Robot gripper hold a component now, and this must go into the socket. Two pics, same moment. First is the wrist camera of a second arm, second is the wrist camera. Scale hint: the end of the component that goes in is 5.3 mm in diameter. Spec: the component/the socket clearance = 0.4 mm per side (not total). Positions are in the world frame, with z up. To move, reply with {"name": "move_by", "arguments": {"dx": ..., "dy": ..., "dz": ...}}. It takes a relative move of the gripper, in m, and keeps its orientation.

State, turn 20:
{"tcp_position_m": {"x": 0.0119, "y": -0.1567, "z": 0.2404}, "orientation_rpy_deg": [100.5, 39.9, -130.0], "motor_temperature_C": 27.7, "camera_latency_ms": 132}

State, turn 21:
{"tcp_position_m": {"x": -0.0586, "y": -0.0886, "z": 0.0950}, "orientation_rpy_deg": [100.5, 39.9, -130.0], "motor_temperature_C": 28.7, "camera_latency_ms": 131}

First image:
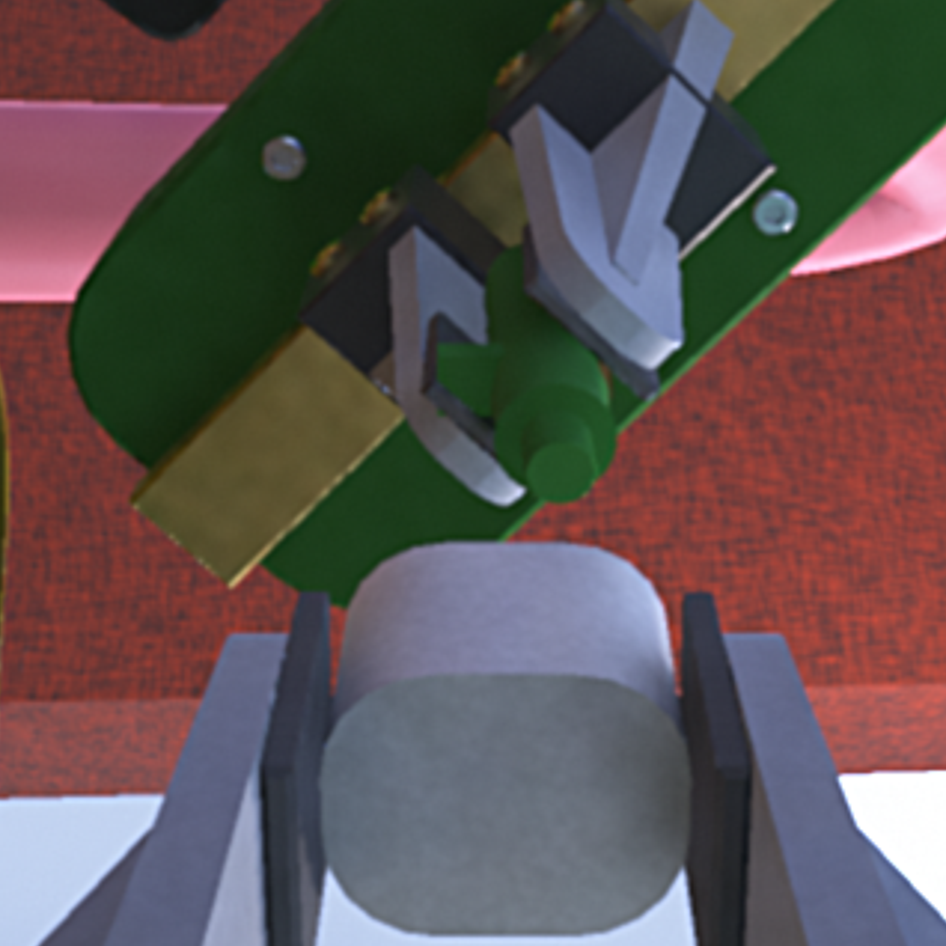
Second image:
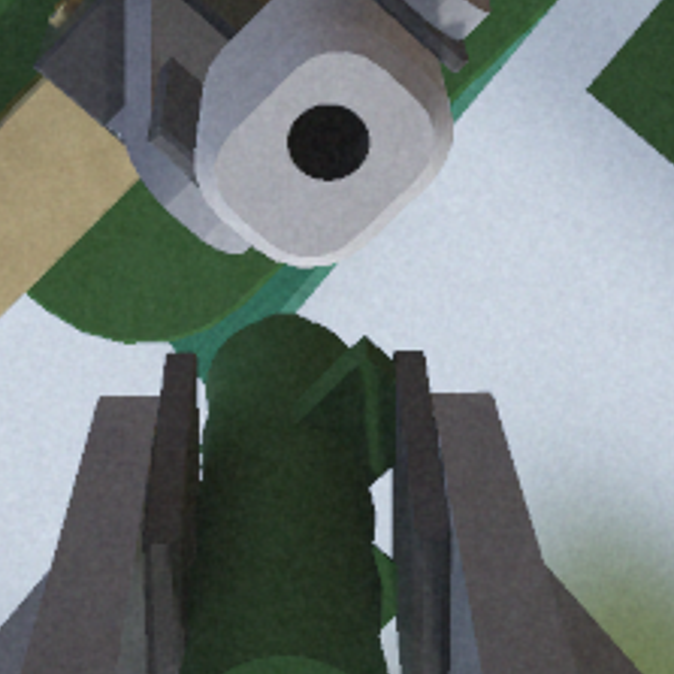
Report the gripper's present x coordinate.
-0.0586
